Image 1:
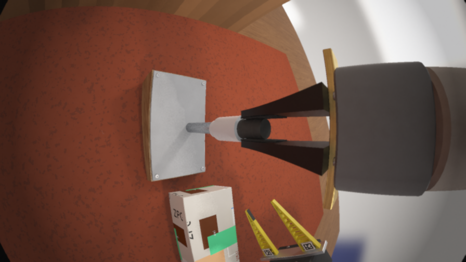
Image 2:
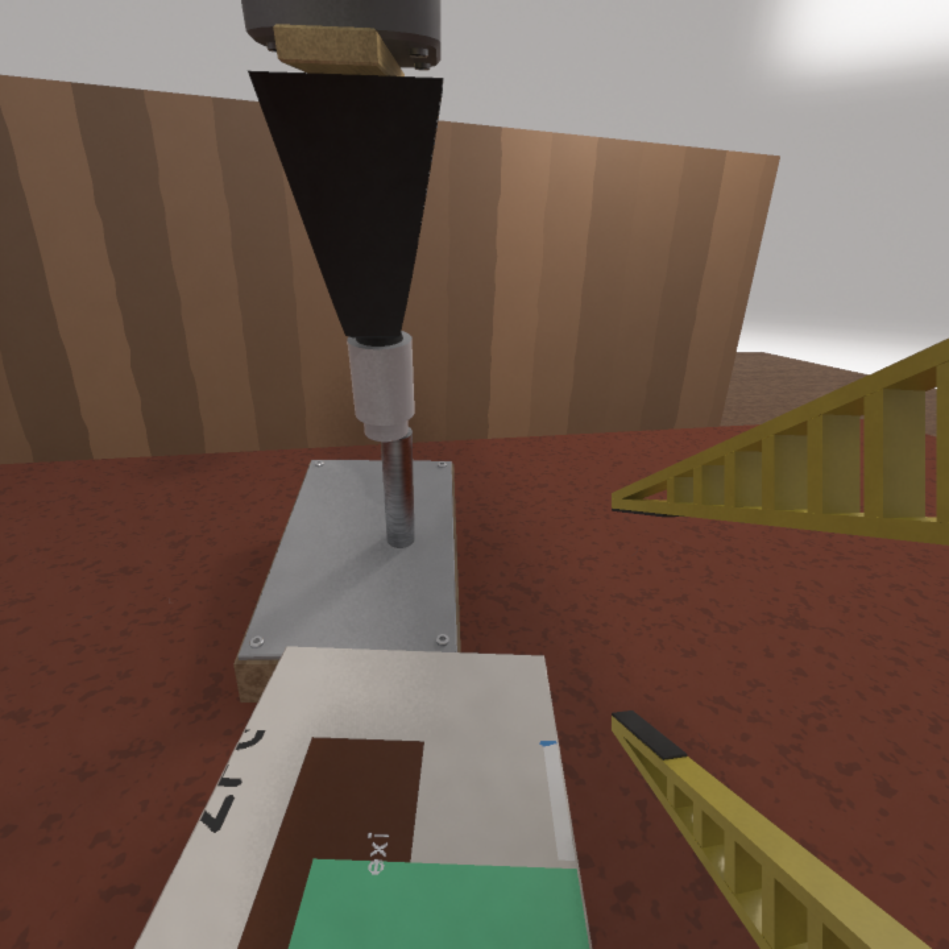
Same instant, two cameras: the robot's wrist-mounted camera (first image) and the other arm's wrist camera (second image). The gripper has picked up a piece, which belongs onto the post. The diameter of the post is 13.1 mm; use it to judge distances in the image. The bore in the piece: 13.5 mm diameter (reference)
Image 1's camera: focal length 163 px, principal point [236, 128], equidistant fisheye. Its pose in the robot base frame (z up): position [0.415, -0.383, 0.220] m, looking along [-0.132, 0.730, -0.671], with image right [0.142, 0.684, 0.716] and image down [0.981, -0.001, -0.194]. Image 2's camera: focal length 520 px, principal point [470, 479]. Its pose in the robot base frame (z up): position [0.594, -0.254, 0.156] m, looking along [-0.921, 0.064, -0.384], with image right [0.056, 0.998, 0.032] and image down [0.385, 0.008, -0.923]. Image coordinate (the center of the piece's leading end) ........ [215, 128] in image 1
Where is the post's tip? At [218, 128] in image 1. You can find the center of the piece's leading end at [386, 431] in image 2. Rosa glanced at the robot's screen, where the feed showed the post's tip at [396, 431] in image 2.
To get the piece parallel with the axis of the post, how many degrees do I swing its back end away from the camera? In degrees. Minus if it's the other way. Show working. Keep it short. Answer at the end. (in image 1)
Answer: Leading end at [215, 128]
50 mm back along its center line: [253, 128]
If it were straight, that would be at [254, 129]
The difference has a component of 0.6 px toward the camera
At about 0.72 px/mm, that's 0.6 / 0.72 = 0.8 mm
Its back end leans asin(0.8 / 50) = 1° that way, so its leading end points away from the camera
=> 1
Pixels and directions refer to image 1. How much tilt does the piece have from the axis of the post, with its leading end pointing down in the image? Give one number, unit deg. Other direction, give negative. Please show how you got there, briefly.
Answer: Leading end at [215, 128]
50 mm back along its center line: [253, 128]
If it were straight, that would be at [254, 129]
The difference has a component of 1.1 px up in the image
At about 1.21 px/mm, that's 1.1 / 1.21 = 0.9 mm
Its back end leans asin(0.9 / 50) = 1° that way, so its leading end points down in the image
=> 1
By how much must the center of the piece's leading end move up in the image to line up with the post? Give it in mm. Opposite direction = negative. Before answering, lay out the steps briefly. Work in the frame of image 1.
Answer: Leading end at [215, 128], post at [218, 128]
Gap along the axis ≈ 0.4 mm
Pushed straight on, it lands at [215, 128]
Its miss has a component of 0.7 px down in the image
Scale that way ≈ 0.95 px/mm
Offset = 0.7 / 0.95 = 0.7 mm
=> 0.7
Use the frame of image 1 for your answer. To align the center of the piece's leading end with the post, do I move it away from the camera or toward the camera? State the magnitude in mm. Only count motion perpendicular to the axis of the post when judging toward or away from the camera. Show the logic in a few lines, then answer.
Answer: Image 1: leading end at [215, 128], post at [218, 128]
Image 2: leading end at [386, 431], post at [396, 431]
Let g be the gap along the axis, d the offset away from image 1's camera, and s the offset downward in image 1
s ≈ 0.7 mm
In image 1 it looks -2.6 mm out along the axis: 0.65 g + 0.76 d = -2.6
In image 2 it looks 0.2 mm out along the axis: 0.87 g - 0.05 d - 0.49 s = 0.2
Solving: g = 0.4 mm, d = -3.8 mm
=> Away, 3.8 mm
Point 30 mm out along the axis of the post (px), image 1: [239, 128]
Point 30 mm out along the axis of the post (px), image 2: [393, 362]
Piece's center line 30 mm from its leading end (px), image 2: [381, 361]
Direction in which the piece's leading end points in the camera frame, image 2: [-0.03, 0.83, 0.56]
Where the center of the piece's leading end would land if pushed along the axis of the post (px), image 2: [386, 432]
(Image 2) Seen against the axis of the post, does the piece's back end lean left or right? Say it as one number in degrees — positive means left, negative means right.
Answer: 1
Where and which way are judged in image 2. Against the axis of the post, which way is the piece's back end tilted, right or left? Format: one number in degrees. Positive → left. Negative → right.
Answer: 1
